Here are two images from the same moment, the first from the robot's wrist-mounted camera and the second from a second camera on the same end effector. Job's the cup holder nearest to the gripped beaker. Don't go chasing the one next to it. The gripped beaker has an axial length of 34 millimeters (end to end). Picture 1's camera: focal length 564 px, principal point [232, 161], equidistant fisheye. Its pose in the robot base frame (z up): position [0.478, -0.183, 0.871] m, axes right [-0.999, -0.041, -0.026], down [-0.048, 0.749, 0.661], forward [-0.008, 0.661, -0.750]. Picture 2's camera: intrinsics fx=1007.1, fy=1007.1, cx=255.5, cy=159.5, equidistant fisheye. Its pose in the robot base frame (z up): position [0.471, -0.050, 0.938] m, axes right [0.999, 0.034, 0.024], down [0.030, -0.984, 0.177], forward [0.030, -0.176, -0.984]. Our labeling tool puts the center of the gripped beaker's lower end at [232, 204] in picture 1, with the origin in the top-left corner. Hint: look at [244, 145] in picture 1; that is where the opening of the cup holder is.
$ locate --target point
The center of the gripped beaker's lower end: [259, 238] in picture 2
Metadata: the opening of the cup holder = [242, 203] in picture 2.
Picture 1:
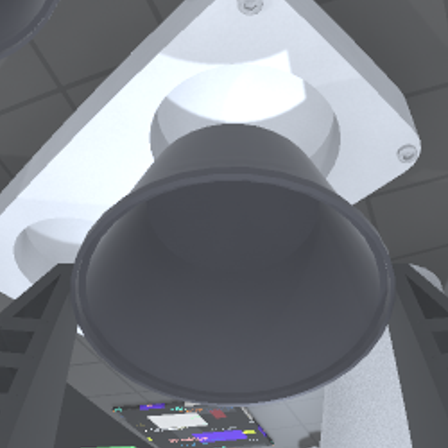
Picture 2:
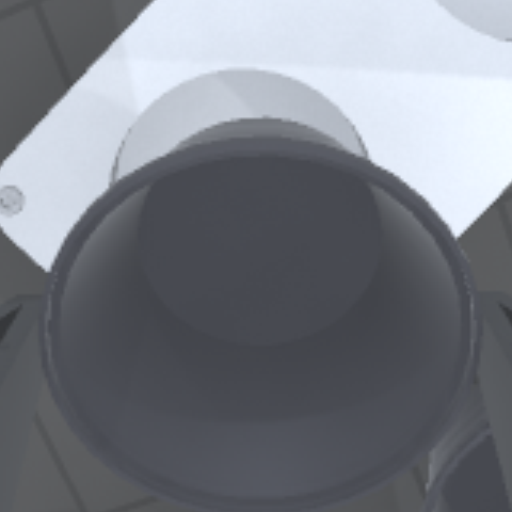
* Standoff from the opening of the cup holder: 22.0 mm
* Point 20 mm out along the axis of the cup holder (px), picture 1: [244, 201]
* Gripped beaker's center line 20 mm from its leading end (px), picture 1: [232, 262]
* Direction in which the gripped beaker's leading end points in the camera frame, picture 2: [0.00, -0.36, 0.93]

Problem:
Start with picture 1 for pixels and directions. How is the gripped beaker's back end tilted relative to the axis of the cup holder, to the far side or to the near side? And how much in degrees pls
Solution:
11 degrees to the near side

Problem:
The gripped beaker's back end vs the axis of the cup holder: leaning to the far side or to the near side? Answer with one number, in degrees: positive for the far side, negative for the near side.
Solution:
-11

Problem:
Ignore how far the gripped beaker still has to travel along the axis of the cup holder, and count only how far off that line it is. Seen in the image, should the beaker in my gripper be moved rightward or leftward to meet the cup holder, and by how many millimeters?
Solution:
Rightward, 2.5 mm

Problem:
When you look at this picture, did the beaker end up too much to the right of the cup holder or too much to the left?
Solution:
left
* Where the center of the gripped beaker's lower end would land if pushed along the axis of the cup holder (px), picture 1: [235, 143]
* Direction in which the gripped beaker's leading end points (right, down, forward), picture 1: [0.00, -0.50, 0.86]
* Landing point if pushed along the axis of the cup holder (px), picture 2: [256, 208]
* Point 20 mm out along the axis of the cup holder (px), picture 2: [244, 230]

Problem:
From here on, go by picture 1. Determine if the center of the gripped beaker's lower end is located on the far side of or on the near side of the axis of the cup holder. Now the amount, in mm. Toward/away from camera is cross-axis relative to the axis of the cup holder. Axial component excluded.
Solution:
0.8 mm to the near side

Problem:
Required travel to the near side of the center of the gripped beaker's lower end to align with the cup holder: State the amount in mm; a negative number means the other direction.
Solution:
-0.8
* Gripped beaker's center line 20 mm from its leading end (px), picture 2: [260, 299]
